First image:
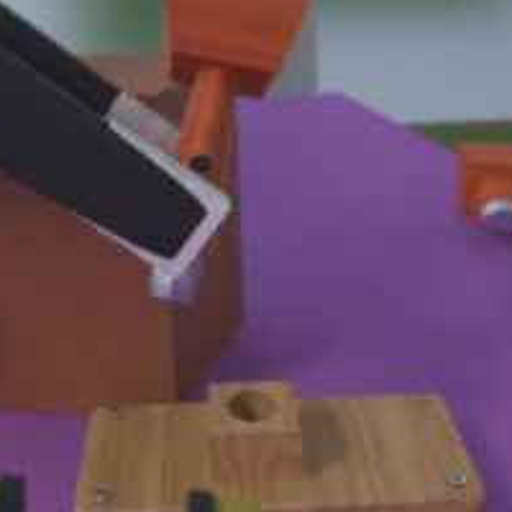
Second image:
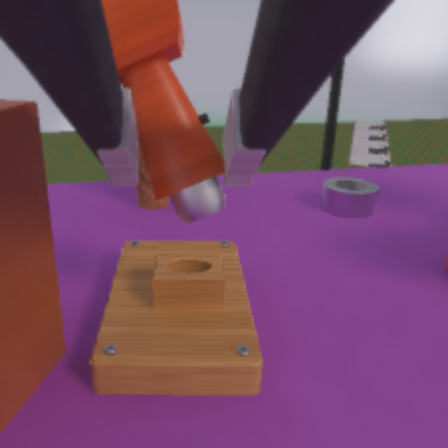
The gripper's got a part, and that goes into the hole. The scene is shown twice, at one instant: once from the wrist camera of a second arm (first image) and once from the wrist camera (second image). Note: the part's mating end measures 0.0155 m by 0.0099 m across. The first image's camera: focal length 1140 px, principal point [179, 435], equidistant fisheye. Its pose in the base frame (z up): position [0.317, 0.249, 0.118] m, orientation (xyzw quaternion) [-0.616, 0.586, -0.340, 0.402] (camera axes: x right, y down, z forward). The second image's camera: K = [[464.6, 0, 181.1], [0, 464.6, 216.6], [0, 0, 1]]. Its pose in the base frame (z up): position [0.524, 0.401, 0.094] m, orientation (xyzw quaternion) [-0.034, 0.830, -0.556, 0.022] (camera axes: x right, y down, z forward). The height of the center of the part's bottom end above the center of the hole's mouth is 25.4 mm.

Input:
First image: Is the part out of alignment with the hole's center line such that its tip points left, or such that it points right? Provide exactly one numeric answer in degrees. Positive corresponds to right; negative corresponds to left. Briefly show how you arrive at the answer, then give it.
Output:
Tip at [169, 301]
50 mm back along its center line: [221, 61]
If it were straight, that would be at [154, 48]
The difference has a component of 65.3 px right
At about 5.2 px/mm, that's 65.3 / 5.2 = 12.6 mm
Its rear end leans asin(12.6 / 50) = 15° that way, so its tip points left
Answer: -15
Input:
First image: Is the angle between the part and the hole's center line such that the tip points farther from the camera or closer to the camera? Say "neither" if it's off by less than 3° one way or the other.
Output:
closer
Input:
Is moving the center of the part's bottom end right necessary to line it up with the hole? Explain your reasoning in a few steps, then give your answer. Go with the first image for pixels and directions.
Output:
Tip at [169, 301], hole at [252, 404]
Gap along the axis ≈ 25.4 mm
Pushed straight in, it lands at [176, 417]
Its miss has a component of 77.0 px left
Scale that way ≈ 4.81 px/mm
Offset = 77.0 / 4.81 = 16.0 mm
Answer: yes
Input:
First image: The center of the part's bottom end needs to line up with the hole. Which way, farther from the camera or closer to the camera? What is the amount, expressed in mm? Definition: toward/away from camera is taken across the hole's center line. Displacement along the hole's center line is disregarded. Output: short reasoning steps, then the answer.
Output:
The first image: tip at [169, 301], hole at [252, 404]
The second image: tip at [205, 215], hole at [188, 265]
Let g be the gap along the axis, d the offset away from the first image's camera, and s the offset to the right in the first image
s ≈ -16.0 mm
In the first image it looks 20.8 mm out along the axis: 0.91 g + 0.42 d + 0.02 s = 20.8
In the second image it looks 4.8 mm across the axis (right is positive): -1.0 d - 0.01 s = 4.8
Solving: g = 25.4 mm, d = -4.6 mm
Answer: 4.6 mm farther
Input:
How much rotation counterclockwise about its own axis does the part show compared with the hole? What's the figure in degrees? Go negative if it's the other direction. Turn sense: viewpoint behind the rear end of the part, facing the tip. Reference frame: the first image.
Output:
0
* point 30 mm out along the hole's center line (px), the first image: [248, 268]
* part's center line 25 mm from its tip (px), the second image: [172, 137]
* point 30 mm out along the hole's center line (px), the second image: [189, 184]
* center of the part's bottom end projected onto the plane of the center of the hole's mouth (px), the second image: [203, 289]
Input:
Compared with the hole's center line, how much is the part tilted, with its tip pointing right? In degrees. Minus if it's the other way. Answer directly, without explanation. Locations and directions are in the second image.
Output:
24
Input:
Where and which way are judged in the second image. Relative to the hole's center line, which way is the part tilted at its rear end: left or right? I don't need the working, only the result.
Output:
left
